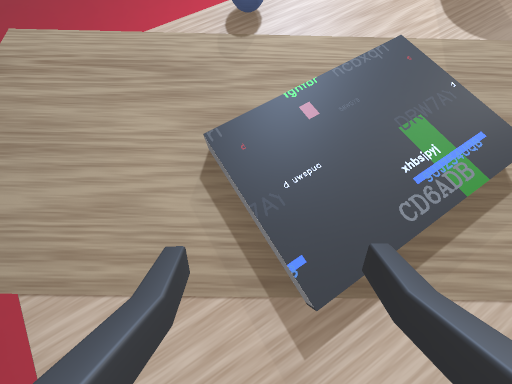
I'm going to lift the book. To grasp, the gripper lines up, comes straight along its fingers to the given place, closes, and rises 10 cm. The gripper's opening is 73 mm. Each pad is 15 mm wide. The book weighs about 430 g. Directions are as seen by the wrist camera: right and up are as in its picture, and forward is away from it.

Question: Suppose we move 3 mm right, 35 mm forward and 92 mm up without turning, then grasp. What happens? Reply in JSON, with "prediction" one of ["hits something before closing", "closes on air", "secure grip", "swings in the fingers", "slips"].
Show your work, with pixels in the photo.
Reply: Open fingertips: (213, 79) and (340, 79)
Their height above the table: 56 mm
Way in: clear.
Between the pads: nothing. They close 41 mm to the side of it.
Answer: {"prediction": "closes on air"}

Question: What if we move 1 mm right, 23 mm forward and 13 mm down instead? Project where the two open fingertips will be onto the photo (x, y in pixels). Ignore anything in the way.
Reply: (203, 271) and (344, 269)
